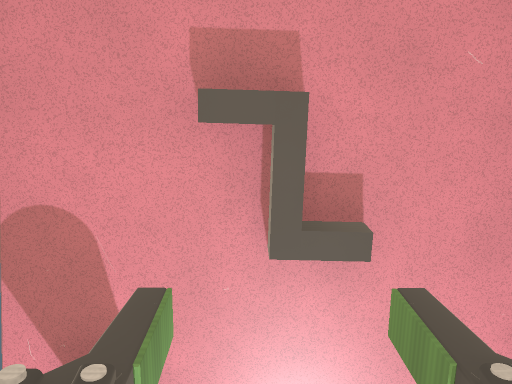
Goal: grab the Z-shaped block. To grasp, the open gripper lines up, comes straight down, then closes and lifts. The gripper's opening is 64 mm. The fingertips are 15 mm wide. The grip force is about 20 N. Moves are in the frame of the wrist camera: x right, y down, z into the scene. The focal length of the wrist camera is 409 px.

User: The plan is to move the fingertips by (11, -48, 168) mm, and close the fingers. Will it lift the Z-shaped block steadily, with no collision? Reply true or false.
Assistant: true

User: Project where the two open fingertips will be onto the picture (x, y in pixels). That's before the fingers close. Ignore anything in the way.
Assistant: (236, 173) and (327, 173)

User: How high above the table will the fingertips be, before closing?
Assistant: 11 mm

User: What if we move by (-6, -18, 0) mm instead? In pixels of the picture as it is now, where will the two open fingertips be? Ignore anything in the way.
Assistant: (152, 250) and (369, 251)

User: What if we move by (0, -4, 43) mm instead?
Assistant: (194, 269) and (354, 270)

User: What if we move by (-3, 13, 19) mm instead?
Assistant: (175, 333) and (362, 333)
